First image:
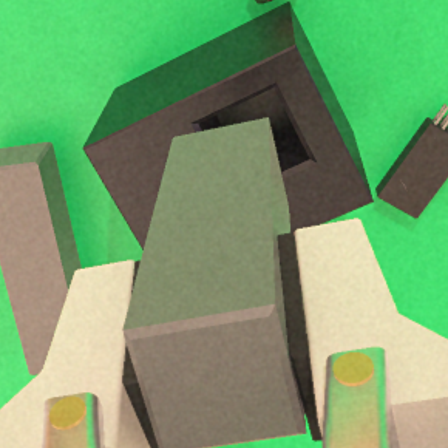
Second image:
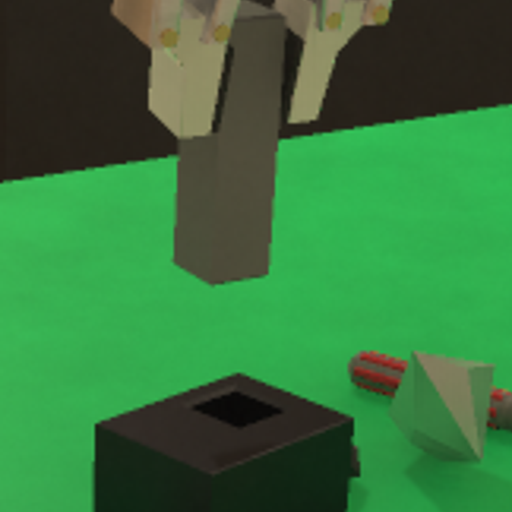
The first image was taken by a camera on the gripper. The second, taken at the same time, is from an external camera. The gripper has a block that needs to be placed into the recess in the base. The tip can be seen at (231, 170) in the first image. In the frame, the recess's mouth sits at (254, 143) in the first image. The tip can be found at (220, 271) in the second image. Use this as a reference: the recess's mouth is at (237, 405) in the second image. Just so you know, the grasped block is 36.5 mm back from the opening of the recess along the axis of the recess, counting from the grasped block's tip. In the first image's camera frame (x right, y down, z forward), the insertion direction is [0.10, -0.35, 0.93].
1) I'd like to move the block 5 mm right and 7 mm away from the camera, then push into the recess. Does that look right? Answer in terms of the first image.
Not yet. Roll the block 14° counterclockwise, as seen from its tail end. Then make that move, and slide it straight in.
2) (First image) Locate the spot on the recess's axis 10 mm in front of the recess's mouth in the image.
(253, 158)
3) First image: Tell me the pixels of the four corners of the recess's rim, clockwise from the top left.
(197, 125), (273, 89), (310, 161), (235, 194)
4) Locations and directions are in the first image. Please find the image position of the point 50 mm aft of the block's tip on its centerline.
(221, 300)
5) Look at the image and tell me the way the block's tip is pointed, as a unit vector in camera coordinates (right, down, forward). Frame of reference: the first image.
[0.09, -0.36, 0.93]
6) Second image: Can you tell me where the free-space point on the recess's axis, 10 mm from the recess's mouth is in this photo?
(239, 371)
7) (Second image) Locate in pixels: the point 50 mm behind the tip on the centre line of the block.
(231, 88)
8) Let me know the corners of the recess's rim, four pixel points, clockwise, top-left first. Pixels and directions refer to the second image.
(186, 404), (235, 386), (288, 407), (239, 426)
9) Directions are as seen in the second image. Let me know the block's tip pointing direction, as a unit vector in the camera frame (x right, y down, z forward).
[-0.05, 0.89, 0.45]
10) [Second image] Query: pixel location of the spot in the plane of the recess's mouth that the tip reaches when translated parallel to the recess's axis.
(213, 396)
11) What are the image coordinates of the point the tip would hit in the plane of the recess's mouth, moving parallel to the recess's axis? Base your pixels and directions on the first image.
(236, 112)
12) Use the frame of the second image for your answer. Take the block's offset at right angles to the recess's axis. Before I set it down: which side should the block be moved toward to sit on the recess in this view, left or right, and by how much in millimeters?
Right, 7 millimeters
